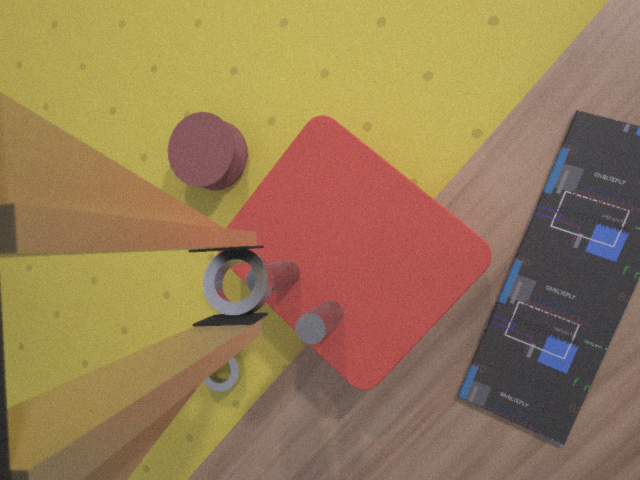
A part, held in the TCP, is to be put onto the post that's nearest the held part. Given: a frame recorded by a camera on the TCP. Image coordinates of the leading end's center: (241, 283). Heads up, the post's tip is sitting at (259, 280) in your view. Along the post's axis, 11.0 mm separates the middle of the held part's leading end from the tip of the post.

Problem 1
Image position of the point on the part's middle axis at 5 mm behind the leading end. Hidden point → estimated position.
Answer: (236, 281)
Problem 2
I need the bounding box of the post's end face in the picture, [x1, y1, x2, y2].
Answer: [246, 265, 273, 294]
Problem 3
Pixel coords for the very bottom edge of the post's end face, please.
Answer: (262, 294)
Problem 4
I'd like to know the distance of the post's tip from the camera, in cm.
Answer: 15.0 cm
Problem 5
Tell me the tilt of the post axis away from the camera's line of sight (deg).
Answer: 25
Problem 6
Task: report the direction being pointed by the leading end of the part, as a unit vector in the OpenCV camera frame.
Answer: [0.18, 0.23, 0.96]
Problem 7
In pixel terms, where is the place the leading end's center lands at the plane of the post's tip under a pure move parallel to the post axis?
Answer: (255, 280)
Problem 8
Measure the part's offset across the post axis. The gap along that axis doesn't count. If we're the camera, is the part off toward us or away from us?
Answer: away from us
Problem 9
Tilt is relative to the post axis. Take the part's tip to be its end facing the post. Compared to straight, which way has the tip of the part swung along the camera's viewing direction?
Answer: Away from the camera
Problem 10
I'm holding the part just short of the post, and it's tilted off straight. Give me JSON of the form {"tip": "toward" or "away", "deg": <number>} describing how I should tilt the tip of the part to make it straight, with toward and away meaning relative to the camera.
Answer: {"tip": "toward", "deg": 8}
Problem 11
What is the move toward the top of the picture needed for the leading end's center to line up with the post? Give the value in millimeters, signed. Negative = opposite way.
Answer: -0.4
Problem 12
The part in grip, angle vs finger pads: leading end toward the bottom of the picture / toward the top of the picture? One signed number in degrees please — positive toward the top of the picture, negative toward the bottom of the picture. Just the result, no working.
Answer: -13
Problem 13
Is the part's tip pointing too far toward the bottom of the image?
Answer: Yes
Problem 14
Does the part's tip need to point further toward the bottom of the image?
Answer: No
